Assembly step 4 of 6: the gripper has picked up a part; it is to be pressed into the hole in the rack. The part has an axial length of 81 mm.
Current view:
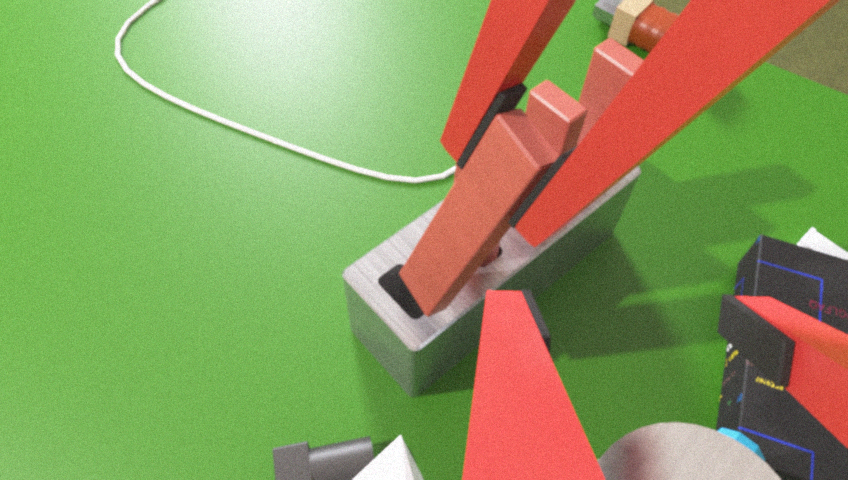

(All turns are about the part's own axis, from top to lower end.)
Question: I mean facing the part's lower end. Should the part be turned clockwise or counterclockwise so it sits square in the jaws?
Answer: Clockwise
